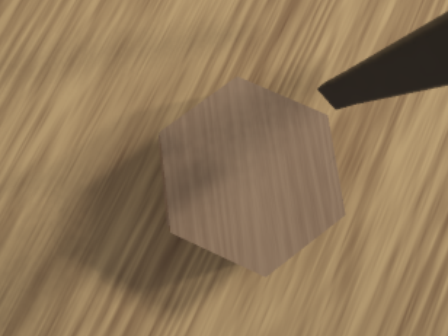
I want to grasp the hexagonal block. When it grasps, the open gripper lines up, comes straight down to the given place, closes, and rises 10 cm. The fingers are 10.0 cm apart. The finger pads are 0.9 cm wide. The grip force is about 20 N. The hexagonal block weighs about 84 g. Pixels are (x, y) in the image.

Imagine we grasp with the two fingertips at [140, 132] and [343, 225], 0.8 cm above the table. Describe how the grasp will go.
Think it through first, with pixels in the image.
Way in: clear.
The fingers overlap it by 2.6 cm from their tips.
Width at the pads: 7.9 cm
Once gripped, the pads press on it head-on.
Weight: about 84 g
Center of mass: [241, 173], 0.2 cm horizontally from the middle of where it's gripped
The pads can hold that.
Answer: It's held firmly, and lifts cleanly.
